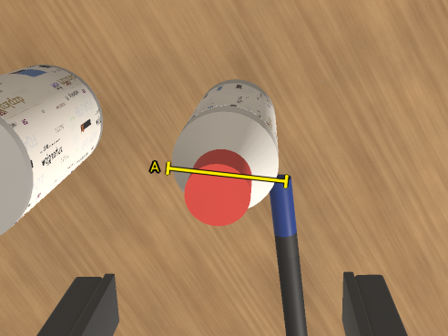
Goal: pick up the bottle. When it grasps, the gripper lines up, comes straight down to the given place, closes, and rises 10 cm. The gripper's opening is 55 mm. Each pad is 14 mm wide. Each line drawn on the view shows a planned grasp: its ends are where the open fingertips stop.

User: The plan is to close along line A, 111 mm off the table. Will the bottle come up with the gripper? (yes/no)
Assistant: yes
